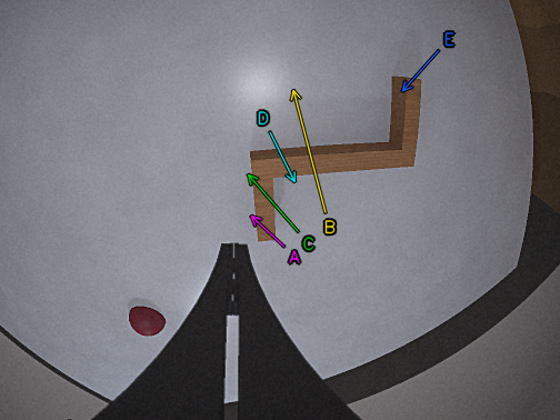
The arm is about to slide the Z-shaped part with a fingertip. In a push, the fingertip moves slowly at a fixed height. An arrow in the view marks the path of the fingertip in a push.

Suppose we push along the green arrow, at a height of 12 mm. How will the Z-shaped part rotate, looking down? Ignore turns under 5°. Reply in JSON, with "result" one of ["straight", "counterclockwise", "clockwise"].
{"result": "clockwise"}
